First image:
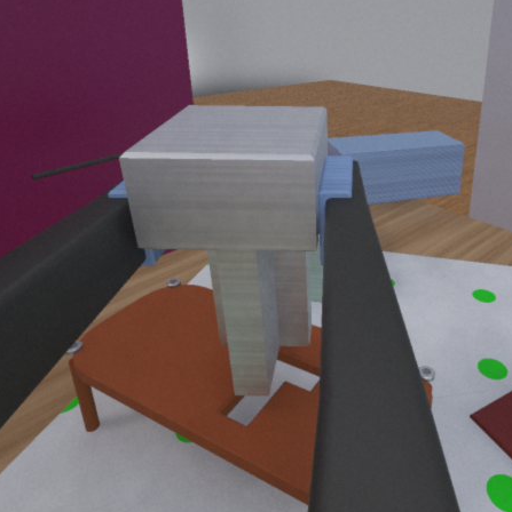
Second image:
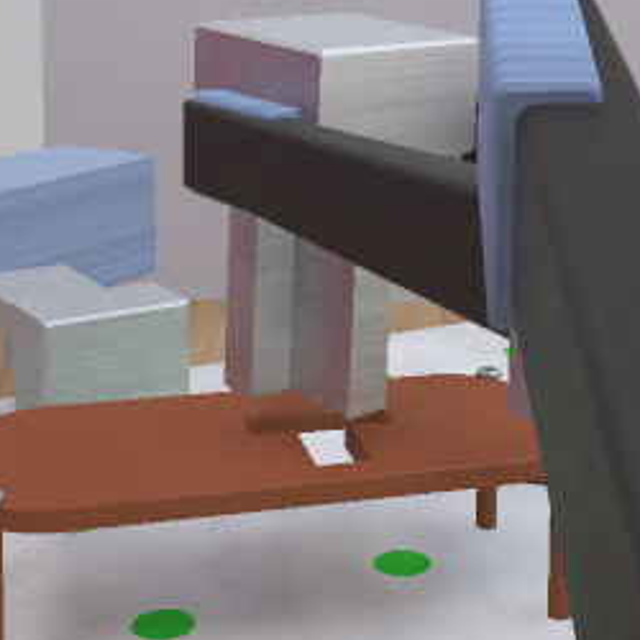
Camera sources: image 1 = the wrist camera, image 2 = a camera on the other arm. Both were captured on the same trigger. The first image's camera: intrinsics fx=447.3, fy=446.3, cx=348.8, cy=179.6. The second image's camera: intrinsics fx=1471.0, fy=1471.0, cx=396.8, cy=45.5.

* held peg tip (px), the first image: [262, 359]
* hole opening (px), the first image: [263, 382]
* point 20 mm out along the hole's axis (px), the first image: [259, 333]
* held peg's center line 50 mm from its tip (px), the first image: [249, 226]
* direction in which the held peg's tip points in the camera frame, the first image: [-0.01, 0.91, 0.41]
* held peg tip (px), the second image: [321, 394]
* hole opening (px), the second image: [326, 434]
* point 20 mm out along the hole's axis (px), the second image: [326, 344]
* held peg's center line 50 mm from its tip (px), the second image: [331, 168]
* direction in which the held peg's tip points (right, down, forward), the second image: [-0.05, 0.99, 0.15]
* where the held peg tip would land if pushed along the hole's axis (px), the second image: [321, 433]
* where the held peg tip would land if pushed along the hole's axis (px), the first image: [263, 379]

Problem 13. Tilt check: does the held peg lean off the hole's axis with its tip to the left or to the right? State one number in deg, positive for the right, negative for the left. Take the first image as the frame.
1

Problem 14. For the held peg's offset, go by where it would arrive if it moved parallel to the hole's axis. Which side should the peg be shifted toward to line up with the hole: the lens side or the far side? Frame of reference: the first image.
the lens side

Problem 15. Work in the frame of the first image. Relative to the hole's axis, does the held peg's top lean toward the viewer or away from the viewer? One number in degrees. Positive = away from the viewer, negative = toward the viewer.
-3

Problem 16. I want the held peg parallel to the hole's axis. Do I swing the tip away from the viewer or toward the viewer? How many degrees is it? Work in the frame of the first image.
toward, 3°

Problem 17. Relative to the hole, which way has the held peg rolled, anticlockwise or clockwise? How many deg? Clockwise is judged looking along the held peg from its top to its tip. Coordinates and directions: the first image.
anticlockwise, 26°

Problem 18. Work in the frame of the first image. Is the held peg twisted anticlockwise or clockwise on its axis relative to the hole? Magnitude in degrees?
anticlockwise, 26°
